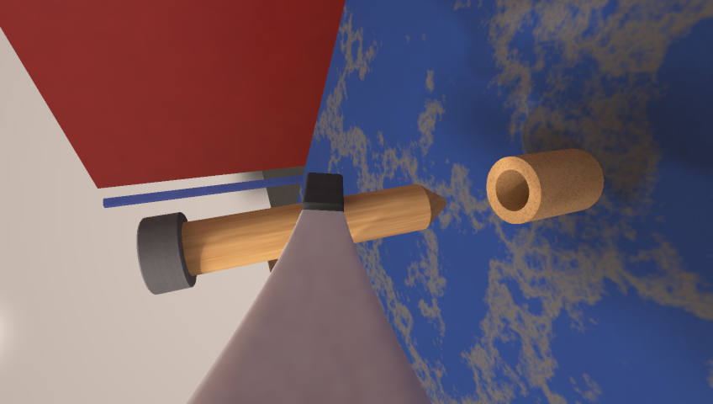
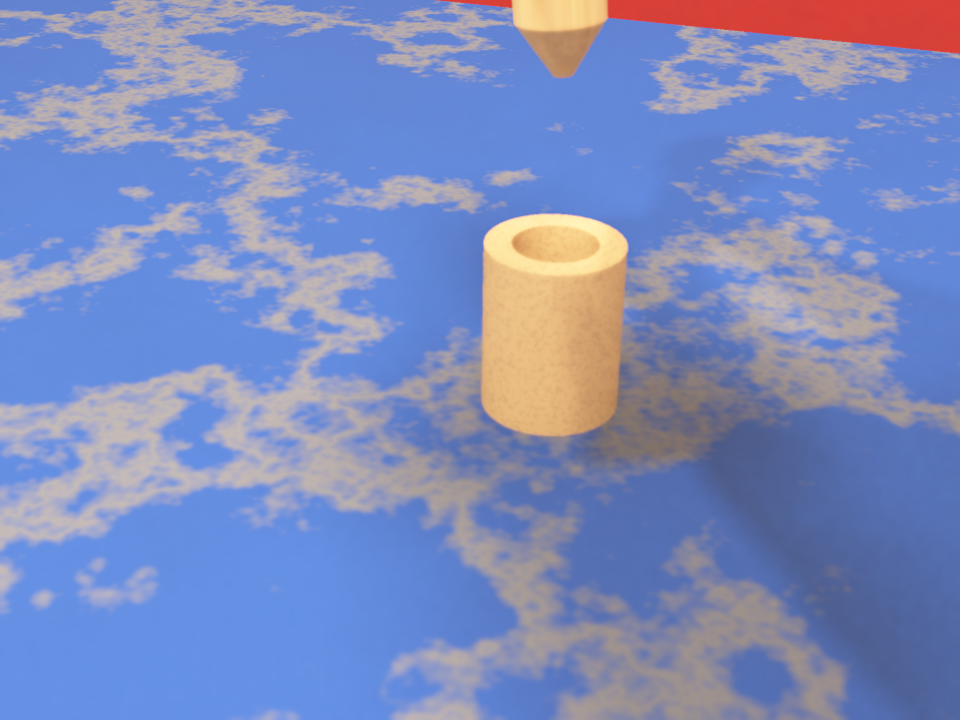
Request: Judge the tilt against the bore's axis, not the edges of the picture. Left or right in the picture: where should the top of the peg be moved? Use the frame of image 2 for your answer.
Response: Right

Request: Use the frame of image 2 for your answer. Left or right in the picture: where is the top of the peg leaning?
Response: Left

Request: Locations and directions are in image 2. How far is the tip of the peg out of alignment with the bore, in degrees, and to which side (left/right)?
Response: 5 degrees, right

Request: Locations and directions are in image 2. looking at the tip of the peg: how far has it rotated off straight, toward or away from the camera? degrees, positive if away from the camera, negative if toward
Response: -4°

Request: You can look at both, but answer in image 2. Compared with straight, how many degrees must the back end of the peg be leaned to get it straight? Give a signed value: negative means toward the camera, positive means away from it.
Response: -4°

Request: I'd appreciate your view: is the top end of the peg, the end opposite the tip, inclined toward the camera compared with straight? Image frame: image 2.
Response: No
